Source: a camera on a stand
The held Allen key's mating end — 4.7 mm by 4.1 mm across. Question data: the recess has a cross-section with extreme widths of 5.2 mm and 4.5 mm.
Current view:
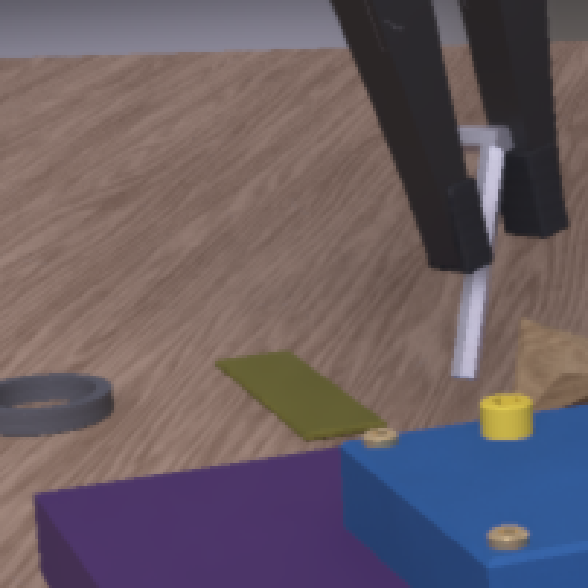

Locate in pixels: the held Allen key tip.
[464, 378]
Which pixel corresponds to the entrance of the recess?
[506, 400]
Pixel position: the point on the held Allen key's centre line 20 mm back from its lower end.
[480, 260]
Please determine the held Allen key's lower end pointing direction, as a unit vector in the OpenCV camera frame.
[-0.13, 0.99, -0.04]
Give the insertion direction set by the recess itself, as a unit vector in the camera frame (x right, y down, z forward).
[0.05, 0.97, 0.23]
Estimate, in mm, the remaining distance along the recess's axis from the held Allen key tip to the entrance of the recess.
4.6 mm
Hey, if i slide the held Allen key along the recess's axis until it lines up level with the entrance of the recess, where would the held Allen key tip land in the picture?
[465, 405]
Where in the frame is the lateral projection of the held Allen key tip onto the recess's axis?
[504, 374]
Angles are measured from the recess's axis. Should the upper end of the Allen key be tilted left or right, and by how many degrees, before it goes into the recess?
Left, 10 degrees
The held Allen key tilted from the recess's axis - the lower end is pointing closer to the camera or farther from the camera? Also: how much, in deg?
16° closer
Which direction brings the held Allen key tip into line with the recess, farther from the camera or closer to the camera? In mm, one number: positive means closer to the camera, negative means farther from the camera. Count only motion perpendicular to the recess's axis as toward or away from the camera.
-1.8
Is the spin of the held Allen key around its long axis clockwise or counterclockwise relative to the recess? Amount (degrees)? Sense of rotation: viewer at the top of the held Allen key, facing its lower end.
Unclear from this view: probably between 17° clockwise and 32° counterclockwise. I'd look again from closer, or from another side.
